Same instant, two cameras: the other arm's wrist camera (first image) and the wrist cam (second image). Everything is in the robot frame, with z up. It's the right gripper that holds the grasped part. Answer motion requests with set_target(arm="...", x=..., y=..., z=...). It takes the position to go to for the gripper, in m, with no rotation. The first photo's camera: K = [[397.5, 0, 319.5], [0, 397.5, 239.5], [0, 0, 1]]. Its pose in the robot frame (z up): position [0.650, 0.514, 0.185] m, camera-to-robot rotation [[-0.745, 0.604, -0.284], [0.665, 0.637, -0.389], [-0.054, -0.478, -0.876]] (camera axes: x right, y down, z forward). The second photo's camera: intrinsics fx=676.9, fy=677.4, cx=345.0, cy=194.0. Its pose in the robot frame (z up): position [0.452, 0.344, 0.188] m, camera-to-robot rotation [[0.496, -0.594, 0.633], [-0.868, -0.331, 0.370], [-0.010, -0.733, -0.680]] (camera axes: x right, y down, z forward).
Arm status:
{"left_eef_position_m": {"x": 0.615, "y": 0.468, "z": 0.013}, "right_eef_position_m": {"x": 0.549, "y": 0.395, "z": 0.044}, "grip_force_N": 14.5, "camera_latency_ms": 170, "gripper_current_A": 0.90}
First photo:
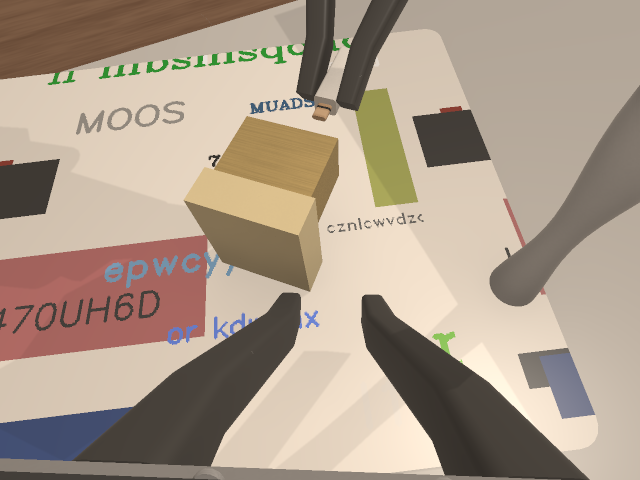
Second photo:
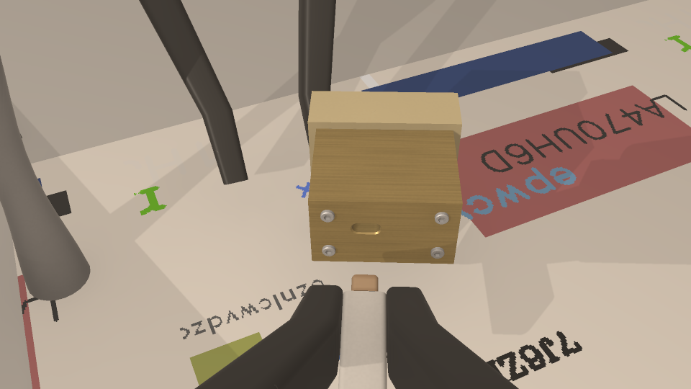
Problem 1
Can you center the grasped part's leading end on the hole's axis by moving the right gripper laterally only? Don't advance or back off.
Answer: set_target(arm="right", x=0.549, y=0.395, z=0.044)
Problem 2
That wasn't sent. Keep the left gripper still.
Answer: set_target(arm="left", x=0.615, y=0.468, z=0.013)
